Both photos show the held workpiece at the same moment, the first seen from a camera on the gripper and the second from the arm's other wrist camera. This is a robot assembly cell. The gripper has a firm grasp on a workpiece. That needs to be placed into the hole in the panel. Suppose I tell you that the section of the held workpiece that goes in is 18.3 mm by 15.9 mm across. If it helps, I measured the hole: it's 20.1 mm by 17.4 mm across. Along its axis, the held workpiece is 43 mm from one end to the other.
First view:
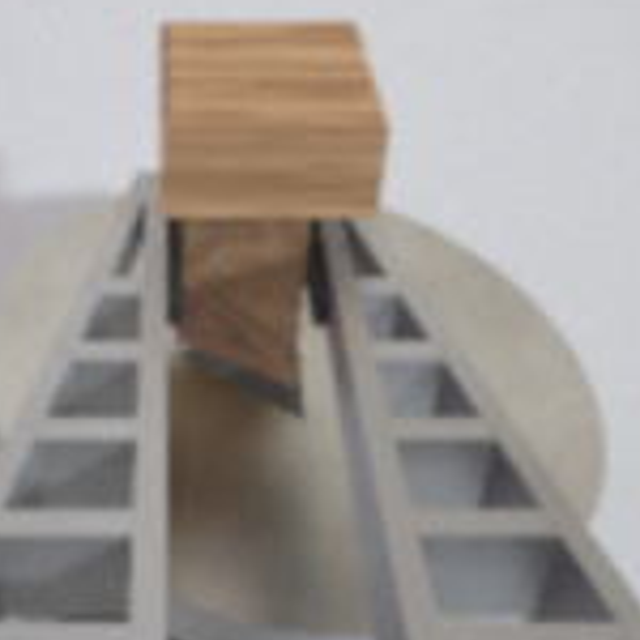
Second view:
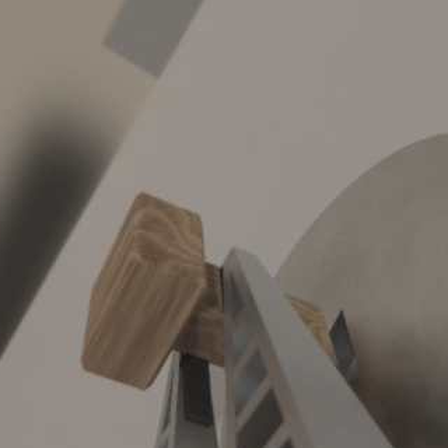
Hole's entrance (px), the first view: [259, 363]
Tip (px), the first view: [250, 340]
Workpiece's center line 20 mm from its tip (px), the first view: [257, 226]
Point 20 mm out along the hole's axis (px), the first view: [285, 251]
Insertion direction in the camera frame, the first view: [-0.12, 0.80, 0.59]
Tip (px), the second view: [314, 354]
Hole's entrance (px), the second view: [331, 360]
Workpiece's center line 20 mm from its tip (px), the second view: [223, 320]
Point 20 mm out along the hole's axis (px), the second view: [246, 316]
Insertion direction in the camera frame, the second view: [0.85, 0.42, 0.31]
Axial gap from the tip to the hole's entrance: 2 mm
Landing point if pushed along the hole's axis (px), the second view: [324, 359]
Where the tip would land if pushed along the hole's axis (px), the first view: [247, 352]
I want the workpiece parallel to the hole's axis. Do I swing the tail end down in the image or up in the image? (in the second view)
Up
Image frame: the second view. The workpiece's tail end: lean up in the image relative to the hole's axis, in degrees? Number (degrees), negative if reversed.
-6
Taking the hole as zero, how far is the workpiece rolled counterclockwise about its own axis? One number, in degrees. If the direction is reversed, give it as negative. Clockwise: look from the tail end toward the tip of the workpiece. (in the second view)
+2
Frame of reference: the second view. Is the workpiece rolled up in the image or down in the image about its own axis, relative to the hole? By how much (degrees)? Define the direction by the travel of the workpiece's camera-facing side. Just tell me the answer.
2° up
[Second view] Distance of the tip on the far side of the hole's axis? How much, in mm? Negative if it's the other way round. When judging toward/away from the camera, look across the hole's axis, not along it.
+2
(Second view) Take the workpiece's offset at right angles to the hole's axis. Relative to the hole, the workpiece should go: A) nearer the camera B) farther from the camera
A
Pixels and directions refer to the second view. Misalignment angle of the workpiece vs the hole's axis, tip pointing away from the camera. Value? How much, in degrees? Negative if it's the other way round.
-3
